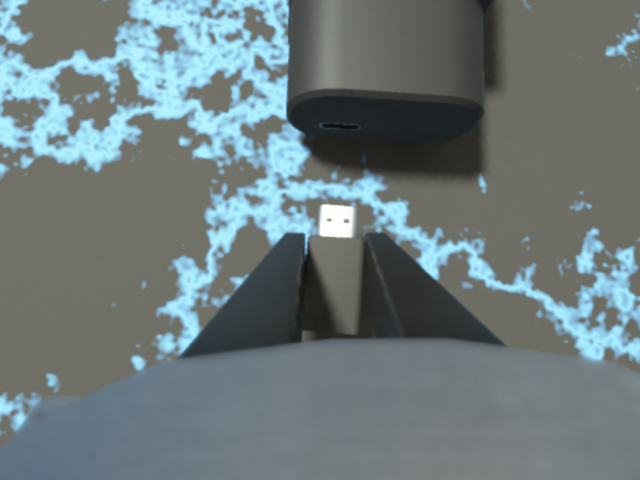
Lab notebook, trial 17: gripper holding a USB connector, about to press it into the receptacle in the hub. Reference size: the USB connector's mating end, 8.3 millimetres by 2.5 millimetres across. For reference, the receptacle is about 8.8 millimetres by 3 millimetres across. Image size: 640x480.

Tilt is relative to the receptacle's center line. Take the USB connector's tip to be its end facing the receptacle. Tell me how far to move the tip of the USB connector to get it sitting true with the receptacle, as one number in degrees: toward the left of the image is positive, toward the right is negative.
2°

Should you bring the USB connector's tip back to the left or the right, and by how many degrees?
The left, 2°

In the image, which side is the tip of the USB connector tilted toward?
Right

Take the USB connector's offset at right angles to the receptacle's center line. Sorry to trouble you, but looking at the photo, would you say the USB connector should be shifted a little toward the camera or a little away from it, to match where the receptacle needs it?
away

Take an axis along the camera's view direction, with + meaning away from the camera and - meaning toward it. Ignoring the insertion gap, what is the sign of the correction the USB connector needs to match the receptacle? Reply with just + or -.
+

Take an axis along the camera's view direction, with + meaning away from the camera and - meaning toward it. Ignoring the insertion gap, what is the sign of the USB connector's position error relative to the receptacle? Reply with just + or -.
-
